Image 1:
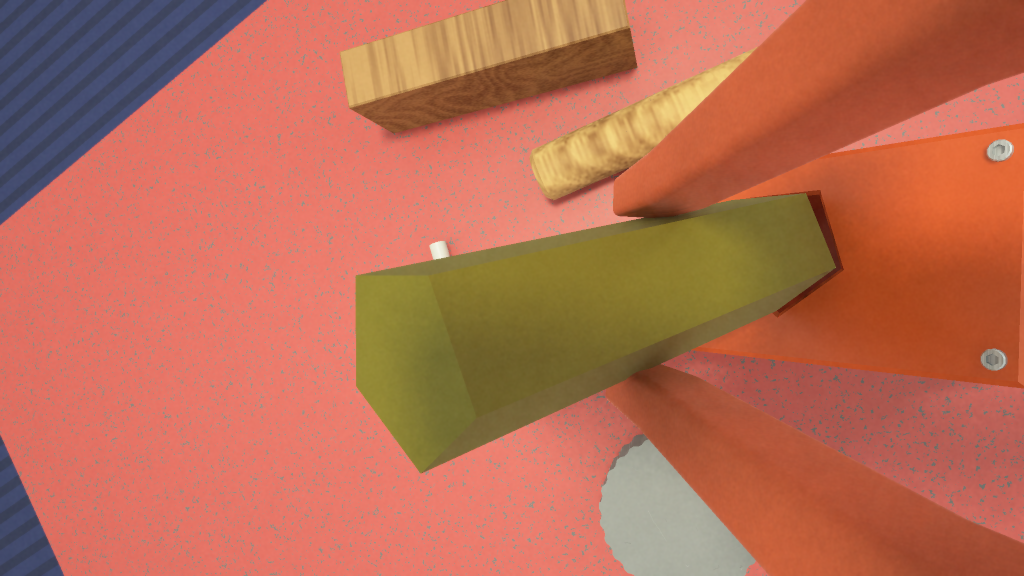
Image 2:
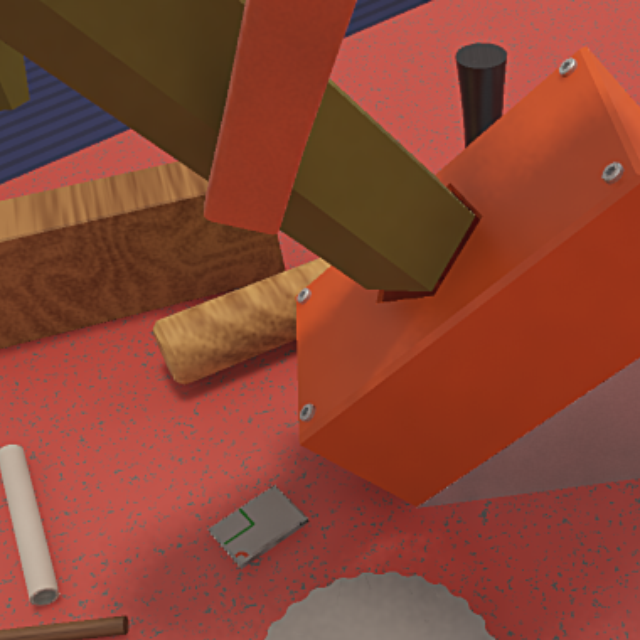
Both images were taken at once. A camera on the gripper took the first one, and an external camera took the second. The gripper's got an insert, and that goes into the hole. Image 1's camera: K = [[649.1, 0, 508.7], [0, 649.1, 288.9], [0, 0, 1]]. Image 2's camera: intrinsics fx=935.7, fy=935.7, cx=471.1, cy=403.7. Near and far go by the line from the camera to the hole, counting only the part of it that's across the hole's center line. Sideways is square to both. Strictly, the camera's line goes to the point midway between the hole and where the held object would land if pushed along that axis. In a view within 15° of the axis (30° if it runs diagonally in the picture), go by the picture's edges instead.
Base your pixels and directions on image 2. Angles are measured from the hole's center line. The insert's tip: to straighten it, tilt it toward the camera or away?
Toward, by 14°.
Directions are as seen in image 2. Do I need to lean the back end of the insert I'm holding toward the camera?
No.
